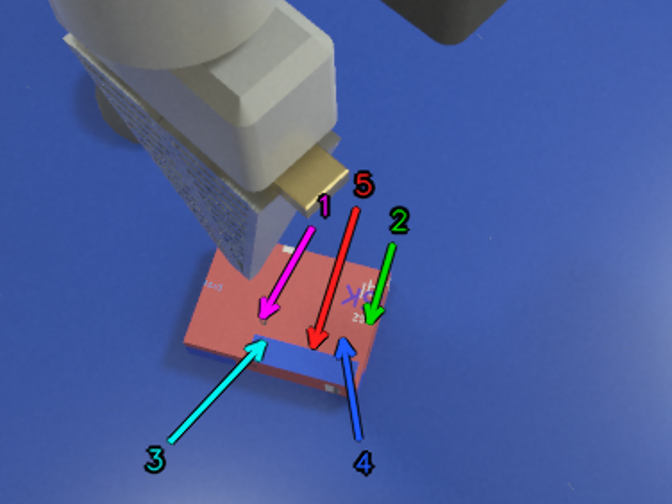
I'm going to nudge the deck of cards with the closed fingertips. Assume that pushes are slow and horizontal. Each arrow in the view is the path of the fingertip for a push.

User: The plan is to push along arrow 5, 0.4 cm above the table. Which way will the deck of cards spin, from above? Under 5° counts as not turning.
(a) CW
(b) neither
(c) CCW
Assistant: a
